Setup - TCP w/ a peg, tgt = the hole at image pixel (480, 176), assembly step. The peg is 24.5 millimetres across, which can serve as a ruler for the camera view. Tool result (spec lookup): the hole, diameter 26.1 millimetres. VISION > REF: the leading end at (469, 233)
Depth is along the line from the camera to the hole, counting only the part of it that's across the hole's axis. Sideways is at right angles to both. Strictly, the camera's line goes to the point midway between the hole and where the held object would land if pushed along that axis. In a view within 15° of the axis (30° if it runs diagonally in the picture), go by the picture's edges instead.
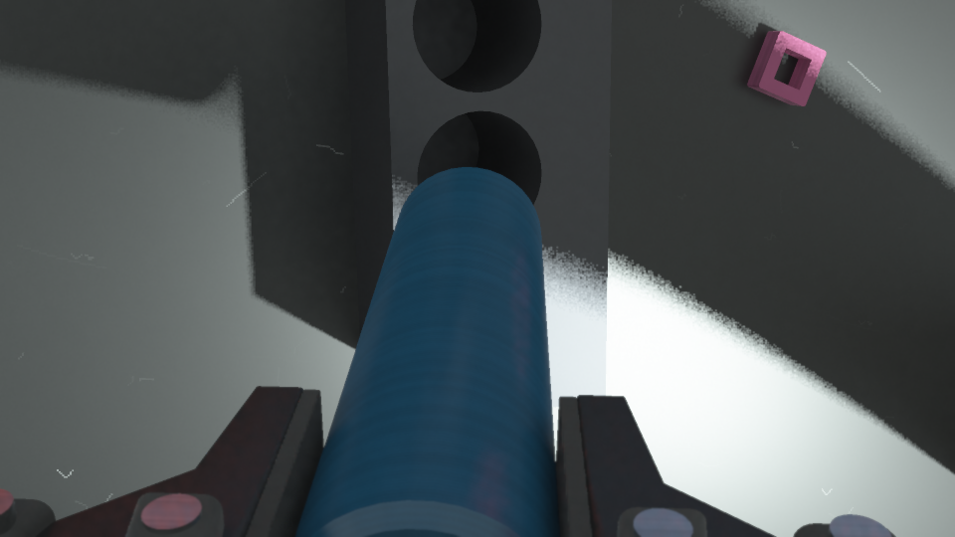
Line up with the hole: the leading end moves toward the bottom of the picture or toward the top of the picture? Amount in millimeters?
Up, 10 mm
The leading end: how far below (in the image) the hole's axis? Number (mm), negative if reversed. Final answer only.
10
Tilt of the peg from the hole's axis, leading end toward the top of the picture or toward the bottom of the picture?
Up
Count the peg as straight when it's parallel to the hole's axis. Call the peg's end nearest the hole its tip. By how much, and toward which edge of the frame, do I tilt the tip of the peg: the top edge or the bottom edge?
17° toward the bottom edge
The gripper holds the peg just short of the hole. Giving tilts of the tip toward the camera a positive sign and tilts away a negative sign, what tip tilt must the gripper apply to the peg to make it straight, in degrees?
+10°
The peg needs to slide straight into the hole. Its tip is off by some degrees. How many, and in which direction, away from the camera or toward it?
10 degrees, away from the camera.
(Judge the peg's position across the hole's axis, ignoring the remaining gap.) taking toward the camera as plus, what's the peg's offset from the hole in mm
+7 mm
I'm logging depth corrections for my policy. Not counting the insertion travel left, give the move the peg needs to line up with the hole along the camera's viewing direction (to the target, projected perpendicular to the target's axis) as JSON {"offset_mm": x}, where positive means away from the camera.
{"offset_mm": 7}
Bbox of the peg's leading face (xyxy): [406, 173, 531, 290]
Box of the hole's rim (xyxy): [417, 111, 541, 239]
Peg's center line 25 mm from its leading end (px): (461, 293)
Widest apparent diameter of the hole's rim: 130 px
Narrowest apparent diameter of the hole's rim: 122 px
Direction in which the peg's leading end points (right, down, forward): [0.04, -0.39, 0.92]
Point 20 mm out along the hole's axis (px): (510, 190)
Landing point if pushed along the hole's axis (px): (427, 204)
